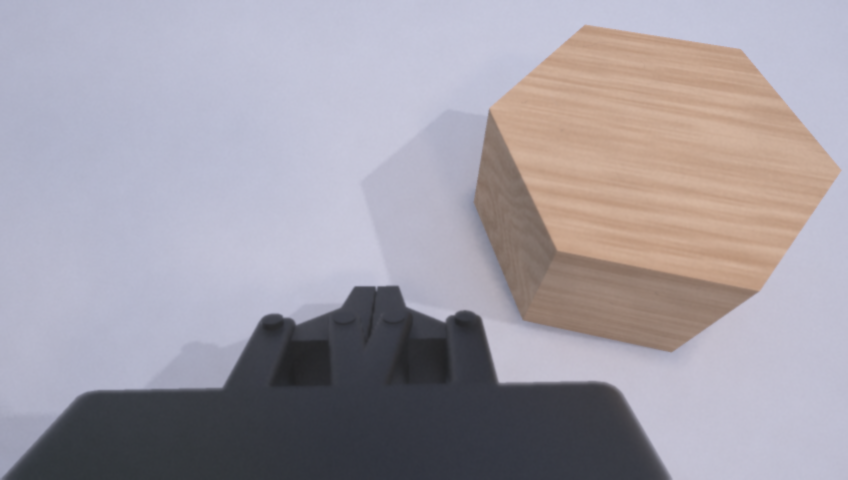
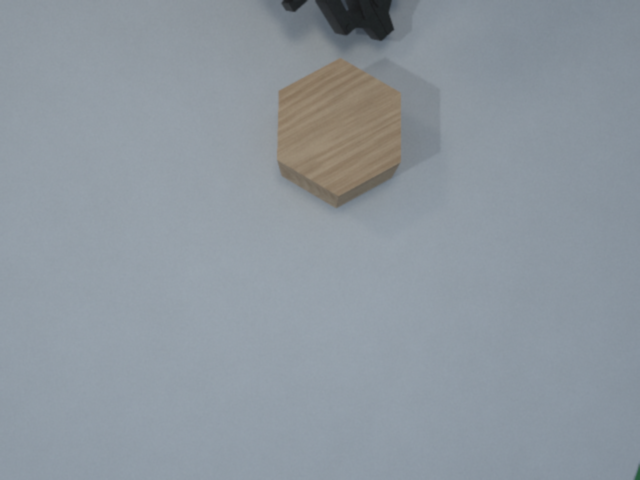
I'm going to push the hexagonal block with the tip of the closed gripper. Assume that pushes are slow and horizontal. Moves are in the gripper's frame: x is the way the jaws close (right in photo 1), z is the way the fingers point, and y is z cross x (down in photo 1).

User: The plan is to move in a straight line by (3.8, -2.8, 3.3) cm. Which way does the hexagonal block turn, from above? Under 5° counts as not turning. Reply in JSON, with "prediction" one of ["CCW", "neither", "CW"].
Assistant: {"prediction": "CW"}
